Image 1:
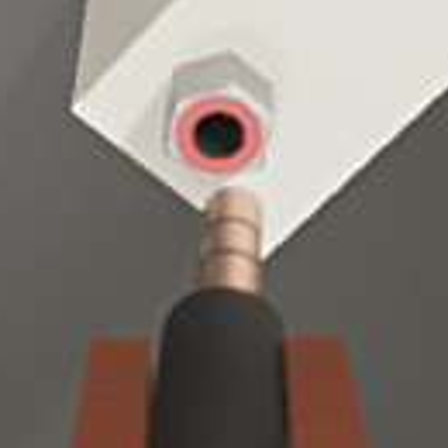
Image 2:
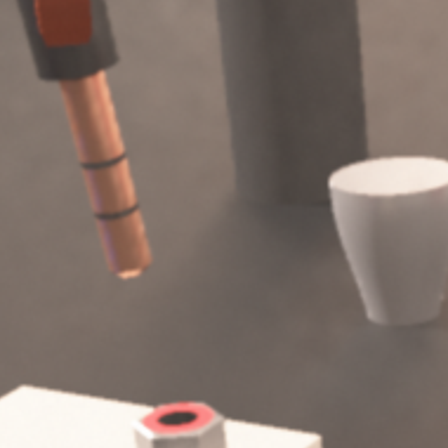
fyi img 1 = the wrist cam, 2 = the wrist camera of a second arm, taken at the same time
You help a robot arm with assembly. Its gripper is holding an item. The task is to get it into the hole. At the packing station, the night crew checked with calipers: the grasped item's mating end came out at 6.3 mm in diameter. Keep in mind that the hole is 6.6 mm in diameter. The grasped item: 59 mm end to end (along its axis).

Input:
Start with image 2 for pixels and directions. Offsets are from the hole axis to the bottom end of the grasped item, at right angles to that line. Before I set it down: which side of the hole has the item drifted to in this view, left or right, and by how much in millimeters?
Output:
Left, 3.8 millimeters

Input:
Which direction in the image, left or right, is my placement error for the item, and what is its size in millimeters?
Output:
Left, 3.8 mm

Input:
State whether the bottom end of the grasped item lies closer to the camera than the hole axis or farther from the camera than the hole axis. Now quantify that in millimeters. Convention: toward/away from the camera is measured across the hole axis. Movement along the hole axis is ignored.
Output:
1.4 mm farther

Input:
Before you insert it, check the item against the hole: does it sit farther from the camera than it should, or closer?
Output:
Farther

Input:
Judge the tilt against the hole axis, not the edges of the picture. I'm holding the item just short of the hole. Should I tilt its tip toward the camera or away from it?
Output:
Toward the camera.

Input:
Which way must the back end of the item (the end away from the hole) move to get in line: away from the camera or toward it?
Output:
Away from the camera

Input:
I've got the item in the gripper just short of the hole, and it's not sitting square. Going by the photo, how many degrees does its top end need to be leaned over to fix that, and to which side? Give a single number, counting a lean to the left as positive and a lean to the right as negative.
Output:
-7°

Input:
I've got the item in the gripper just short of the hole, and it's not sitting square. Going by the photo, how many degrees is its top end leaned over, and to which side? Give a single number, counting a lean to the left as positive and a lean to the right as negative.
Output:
7°
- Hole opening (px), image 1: (218, 135)
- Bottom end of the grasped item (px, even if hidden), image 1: (233, 209)
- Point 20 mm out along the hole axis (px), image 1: (218, 223)
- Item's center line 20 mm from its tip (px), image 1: (227, 293)
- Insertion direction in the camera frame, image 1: [-0.02, -0.58, 0.81]
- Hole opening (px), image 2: (177, 418)
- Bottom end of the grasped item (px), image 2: (132, 270)
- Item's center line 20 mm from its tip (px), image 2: (97, 137)
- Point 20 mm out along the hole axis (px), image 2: (161, 292)
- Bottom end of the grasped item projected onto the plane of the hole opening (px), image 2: (152, 418)
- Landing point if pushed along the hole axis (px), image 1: (232, 107)

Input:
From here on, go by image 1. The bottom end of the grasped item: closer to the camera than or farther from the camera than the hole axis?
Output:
Closer

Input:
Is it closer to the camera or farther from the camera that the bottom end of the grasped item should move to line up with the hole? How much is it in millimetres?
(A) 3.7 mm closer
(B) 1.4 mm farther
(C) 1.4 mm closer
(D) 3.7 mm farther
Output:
D
